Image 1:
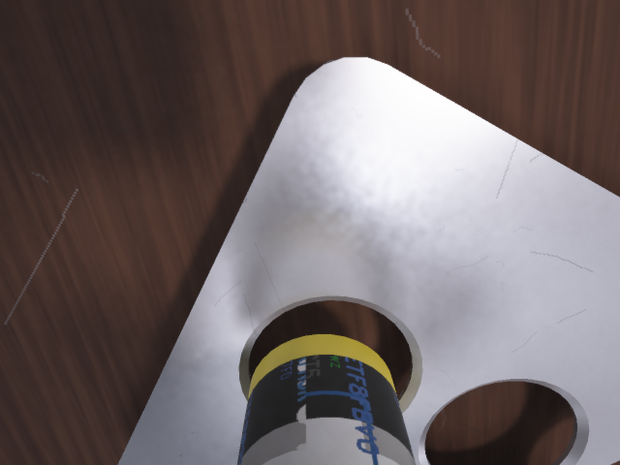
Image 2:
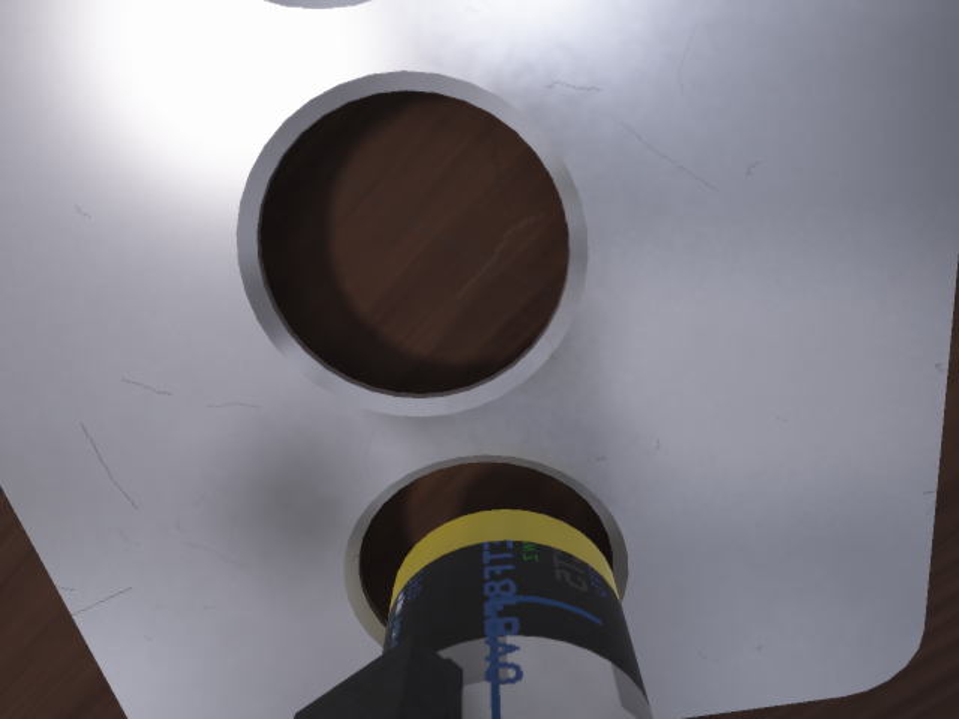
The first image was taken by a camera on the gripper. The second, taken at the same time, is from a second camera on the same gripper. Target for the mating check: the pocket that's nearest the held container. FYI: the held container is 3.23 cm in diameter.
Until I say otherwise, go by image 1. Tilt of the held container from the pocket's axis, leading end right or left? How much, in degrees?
0 deg
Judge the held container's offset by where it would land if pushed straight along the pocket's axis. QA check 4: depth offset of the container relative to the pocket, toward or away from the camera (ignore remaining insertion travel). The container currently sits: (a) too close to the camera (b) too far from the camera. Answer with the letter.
b
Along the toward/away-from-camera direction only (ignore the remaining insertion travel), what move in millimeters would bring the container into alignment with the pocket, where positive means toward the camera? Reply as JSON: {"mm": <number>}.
{"mm": 1.4}
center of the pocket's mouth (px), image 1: x=330, y=375
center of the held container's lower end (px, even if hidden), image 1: x=321, y=387
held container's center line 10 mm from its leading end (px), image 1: x=323, y=422
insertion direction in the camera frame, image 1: [-0.01, -0.38, 0.93]
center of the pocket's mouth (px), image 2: x=486, y=578
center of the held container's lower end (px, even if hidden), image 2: x=503, y=593
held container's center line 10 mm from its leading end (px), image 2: x=506, y=646
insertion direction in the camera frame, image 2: [-0.01, -0.38, 0.93]
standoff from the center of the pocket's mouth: 2.2 mm
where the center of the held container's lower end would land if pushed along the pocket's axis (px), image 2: x=503, y=582
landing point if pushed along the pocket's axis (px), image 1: x=321, y=380
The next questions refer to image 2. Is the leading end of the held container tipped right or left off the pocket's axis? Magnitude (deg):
0 deg
